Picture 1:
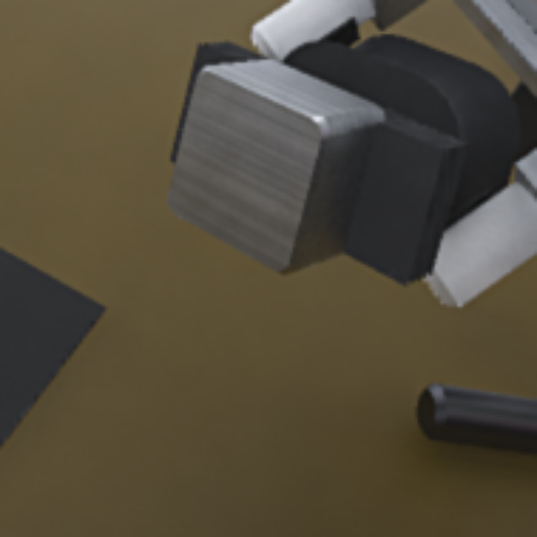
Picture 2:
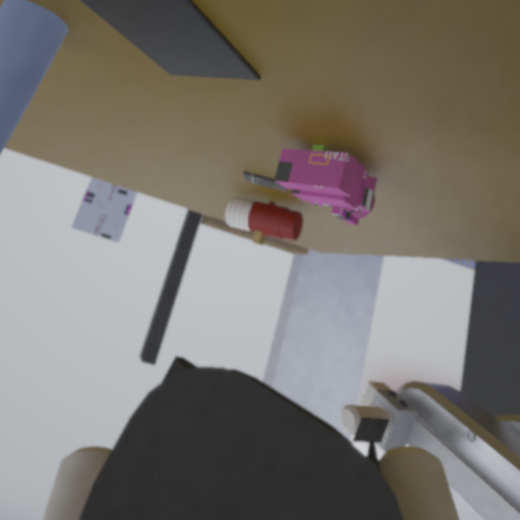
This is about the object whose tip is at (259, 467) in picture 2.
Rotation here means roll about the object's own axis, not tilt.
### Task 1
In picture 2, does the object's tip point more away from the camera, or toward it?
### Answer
away

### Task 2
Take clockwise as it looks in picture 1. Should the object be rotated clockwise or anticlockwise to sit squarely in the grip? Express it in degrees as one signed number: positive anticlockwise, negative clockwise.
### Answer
-29

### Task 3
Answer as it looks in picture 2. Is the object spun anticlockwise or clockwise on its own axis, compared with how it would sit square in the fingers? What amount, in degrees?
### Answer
clockwise, 29°

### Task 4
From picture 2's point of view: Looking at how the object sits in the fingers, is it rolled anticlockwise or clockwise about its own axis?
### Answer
clockwise
